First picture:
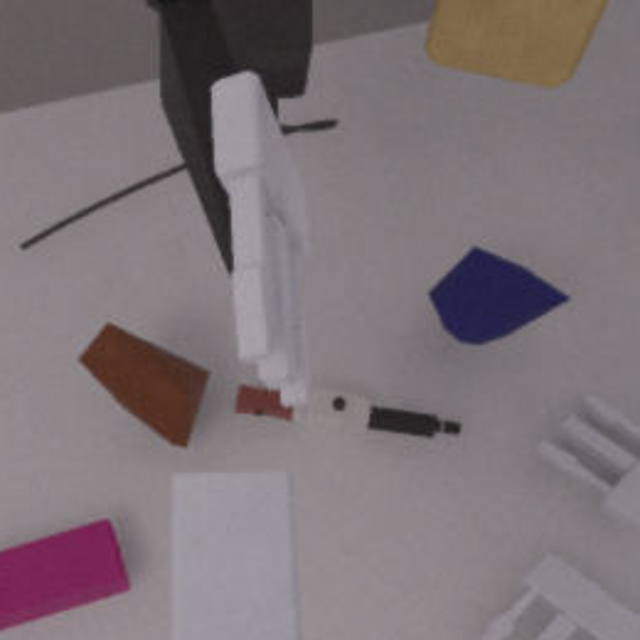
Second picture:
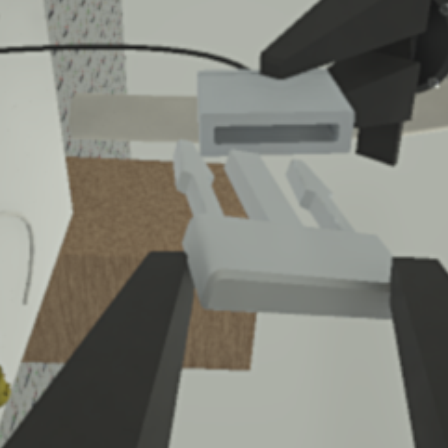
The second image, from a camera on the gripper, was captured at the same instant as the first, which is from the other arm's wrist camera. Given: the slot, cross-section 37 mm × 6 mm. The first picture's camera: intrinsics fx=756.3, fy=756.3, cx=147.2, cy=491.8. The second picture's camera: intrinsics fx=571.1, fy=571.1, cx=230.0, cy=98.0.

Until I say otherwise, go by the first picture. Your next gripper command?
Tilt the gripped buckle's rear end 11° away from the camera, pivoting on its leading end. Roll it 18° counterclockwise, as seen from its rear end. Shift the gripped buckle 8.4 mm left and 14.0 mm towards the camera. Then slide it straight in.
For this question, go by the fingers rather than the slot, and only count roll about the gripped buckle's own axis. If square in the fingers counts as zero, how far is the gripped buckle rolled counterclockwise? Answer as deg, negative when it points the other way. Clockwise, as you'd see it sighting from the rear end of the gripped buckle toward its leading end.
-22
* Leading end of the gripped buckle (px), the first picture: (278, 382)
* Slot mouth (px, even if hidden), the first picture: (229, 530)
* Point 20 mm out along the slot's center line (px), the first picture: (226, 406)
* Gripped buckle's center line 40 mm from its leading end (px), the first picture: (264, 171)
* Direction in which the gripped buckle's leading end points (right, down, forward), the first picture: [0.03, 0.99, -0.16]
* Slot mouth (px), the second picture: (276, 134)
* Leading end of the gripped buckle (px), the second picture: (240, 159)
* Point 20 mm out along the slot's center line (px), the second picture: (288, 168)
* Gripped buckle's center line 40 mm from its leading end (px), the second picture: (305, 275)
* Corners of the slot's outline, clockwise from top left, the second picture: (213, 126), (340, 123), (338, 141), (213, 144)
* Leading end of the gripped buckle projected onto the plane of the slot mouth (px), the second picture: (231, 106)
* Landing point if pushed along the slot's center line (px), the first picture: (287, 555)
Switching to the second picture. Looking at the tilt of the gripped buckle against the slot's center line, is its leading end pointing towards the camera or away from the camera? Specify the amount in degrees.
Towards, 4°
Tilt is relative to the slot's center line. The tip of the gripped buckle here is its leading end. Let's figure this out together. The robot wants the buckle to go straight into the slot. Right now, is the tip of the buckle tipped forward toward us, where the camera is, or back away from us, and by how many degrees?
Forward toward us, 4 degrees.
